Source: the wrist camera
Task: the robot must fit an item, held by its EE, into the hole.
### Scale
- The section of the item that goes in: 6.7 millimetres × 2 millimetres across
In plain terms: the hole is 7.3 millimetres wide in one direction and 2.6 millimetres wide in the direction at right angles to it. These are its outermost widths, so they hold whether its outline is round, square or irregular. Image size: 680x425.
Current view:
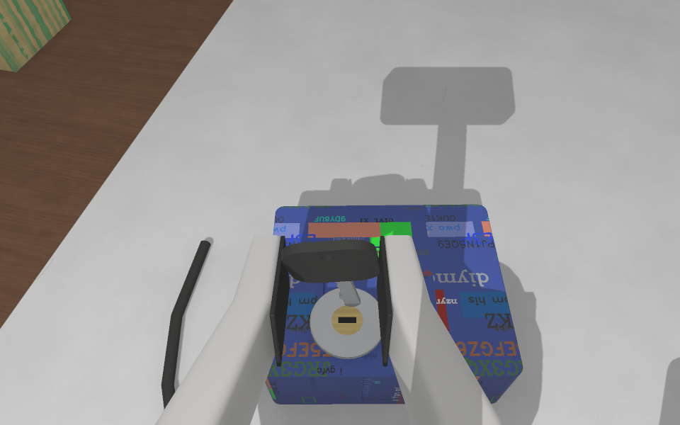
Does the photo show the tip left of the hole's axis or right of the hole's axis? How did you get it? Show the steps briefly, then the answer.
Tip at (352, 304), hole at (347, 320)
Gap along the axis ≈ 7.8 mm
Pushed straight in, it lands at (352, 312)
Its miss has a component of 5.4 px right
Scale that way ≈ 2.47 px/mm
Offset = 5.4 / 2.47 = 2.2 mm
Final answer: Right
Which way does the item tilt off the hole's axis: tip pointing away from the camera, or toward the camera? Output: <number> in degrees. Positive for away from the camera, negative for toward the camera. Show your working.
Tip at (352, 304)
50 mm back along its center line: (331, 260)
If it were straight, that would be at (353, 231)
The difference has a component of 26.4 px toward the camera
At about 2.74 px/mm, that's 26.4 / 2.74 = 9.6 mm
Its rear end leans asin(9.6 / 50) = 11° that way, so its tip points away from the camera
Final answer: 11
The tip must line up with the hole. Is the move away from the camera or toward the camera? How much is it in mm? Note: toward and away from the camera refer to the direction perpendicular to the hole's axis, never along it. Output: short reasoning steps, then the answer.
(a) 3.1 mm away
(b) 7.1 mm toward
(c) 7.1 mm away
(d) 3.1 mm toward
Tip at (352, 304), hole at (347, 320)
Gap along the axis ≈ 7.8 mm
Pushed straight in, it lands at (352, 312)
Its miss has a component of 7.2 px away from the camera
Scale that way ≈ 2.29 px/mm
Offset = 7.2 / 2.29 = 3.1 mm
Final answer: d
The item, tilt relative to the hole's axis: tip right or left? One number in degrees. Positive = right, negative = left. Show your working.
Tip at (352, 304)
50 mm back along its center line: (331, 260)
If it were straight, that would be at (353, 231)
The difference has a component of 22.2 px left
At about 3.26 px/mm, that's 22.2 / 3.26 = 6.8 mm
Its rear end leans asin(6.8 / 50) = 8° that way, so its tip points right
Final answer: 8
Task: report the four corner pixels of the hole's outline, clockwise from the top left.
(338, 317), (356, 317), (356, 323), (338, 323)
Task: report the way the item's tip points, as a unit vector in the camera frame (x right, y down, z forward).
[0.15, 0.43, 0.89]
